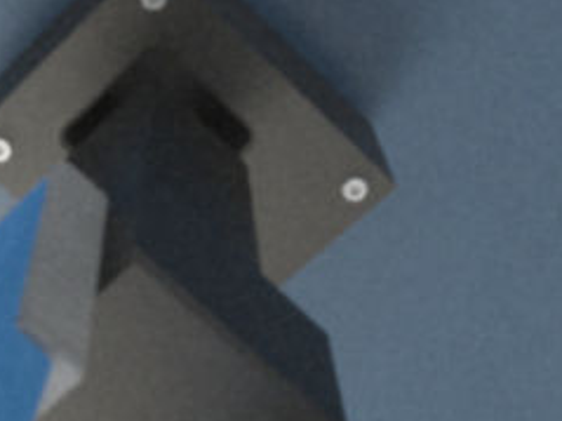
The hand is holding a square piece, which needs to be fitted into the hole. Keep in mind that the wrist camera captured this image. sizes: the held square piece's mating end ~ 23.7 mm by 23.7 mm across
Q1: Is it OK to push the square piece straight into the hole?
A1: Yes. It's lined up and straight, so push it straight in.
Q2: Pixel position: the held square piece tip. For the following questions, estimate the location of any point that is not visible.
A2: (153, 165)
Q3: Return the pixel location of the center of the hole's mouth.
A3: (157, 138)
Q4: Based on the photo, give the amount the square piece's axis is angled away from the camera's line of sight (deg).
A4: 23
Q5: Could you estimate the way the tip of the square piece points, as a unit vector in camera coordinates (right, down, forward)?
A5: [0.05, -0.36, 0.93]
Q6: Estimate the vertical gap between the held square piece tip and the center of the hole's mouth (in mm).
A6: 11.6
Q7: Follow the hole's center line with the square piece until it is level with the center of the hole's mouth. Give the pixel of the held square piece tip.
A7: (155, 140)
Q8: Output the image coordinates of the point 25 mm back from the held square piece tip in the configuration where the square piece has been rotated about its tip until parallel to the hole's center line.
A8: (149, 230)
